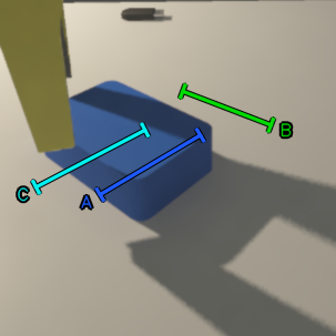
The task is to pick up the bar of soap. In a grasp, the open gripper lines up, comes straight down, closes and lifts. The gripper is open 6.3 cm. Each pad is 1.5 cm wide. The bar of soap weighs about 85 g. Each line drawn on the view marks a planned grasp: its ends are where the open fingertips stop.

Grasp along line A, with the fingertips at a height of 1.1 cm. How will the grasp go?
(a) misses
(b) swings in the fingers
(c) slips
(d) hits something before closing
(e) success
e
